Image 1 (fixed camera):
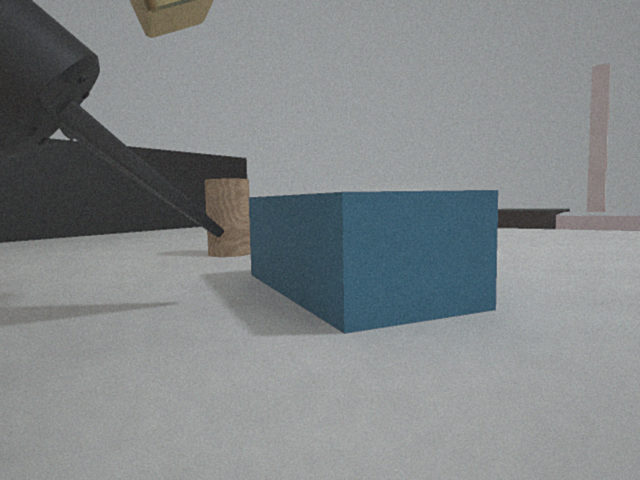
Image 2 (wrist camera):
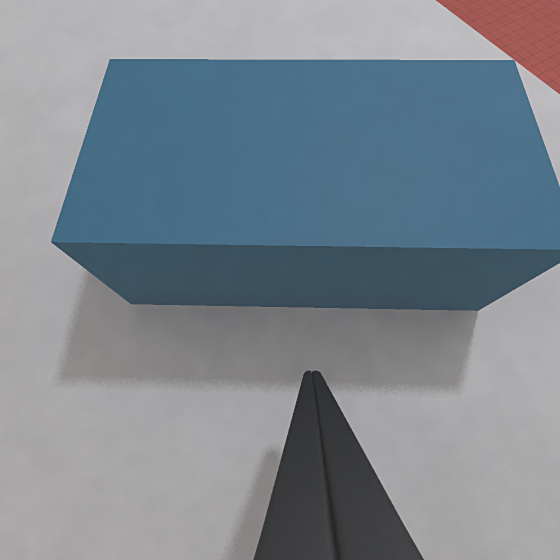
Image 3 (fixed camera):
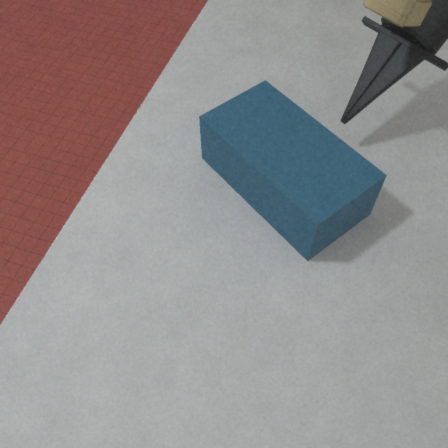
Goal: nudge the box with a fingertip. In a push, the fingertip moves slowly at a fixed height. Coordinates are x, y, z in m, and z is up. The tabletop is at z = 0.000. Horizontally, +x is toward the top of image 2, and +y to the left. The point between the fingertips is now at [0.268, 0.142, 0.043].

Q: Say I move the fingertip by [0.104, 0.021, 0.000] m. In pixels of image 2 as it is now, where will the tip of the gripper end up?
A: [260, 151]

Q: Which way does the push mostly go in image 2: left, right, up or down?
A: up

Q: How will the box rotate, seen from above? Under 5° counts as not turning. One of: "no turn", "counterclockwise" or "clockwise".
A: clockwise
